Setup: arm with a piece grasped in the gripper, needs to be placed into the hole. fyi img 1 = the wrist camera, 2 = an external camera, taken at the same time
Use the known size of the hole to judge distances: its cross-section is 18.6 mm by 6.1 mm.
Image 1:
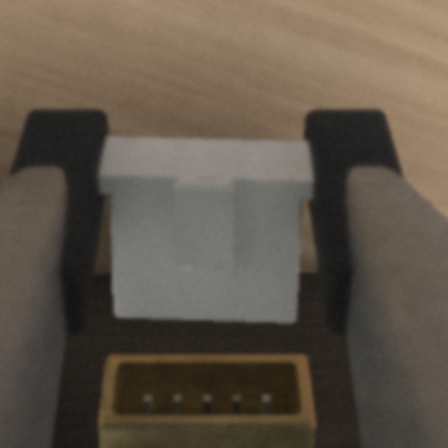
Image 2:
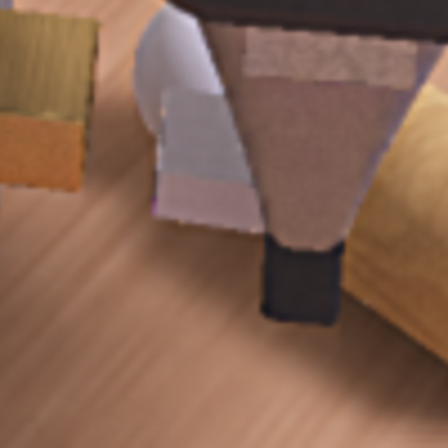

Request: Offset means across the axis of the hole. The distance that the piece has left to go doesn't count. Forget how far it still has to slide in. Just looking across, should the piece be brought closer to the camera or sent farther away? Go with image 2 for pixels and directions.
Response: closer
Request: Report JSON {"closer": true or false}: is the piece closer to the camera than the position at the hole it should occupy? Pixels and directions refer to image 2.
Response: {"closer": false}
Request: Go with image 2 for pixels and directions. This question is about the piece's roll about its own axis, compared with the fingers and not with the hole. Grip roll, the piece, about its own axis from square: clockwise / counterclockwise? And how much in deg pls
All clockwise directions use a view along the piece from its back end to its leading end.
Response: 2° clockwise
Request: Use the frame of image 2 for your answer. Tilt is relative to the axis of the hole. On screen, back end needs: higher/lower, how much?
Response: Higher, 2°
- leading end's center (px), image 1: (205, 301)
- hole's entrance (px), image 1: (206, 387)
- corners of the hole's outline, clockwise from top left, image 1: (117, 361), (296, 361), (302, 415), (111, 415)
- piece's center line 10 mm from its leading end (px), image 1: (206, 222)
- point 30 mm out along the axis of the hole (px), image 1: (207, 147)
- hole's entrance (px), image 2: (91, 104)
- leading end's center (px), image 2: (158, 149)
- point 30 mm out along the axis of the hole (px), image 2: (389, 138)
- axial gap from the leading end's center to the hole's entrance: 7.1 mm
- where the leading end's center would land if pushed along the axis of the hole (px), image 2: (88, 141)
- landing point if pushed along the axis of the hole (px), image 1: (205, 350)
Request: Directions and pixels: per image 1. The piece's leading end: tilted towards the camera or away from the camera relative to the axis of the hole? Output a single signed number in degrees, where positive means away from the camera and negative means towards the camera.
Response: -3
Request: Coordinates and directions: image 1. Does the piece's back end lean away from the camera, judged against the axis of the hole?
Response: yes
